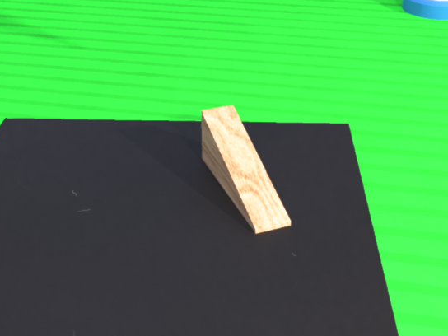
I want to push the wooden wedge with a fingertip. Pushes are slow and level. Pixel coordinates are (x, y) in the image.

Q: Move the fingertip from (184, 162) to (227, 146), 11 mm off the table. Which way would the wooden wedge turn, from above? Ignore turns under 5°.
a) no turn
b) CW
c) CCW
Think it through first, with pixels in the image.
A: In the image, it goes mostly right.
The center of mass is at (235, 162). Projected to the push's height, it's at (235, 167).
The push's line passes above the center of mass.
Pushing right, above the center of mass, turns it clockwise.
Answer: b
